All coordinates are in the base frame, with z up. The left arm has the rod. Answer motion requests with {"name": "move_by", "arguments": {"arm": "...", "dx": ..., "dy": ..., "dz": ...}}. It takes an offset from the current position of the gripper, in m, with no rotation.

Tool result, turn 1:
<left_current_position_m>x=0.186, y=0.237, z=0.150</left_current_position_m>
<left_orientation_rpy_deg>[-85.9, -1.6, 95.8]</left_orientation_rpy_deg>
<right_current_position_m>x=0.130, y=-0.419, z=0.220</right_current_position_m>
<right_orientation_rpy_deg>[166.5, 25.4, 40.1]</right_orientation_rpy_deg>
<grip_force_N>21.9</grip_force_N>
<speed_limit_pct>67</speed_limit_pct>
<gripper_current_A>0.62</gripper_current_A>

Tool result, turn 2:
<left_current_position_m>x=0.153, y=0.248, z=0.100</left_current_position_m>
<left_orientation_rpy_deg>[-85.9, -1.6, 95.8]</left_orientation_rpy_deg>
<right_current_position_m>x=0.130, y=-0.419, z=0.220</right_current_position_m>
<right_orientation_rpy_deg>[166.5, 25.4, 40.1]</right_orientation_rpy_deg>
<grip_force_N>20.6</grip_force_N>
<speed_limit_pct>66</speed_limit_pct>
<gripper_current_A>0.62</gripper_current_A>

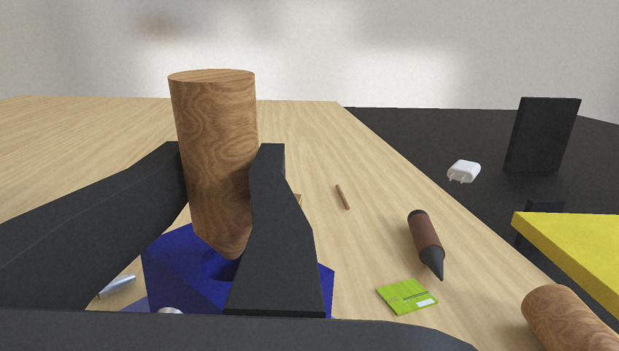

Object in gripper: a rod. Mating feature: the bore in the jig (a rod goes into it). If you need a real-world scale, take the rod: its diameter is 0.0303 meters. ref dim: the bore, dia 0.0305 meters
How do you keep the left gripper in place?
{"name": "move_by", "arguments": {"arm": "left", "dx": 0.000, "dy": 0.000, "dz": 0.000}}
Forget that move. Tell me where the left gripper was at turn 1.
x=0.186, y=0.237, z=0.150
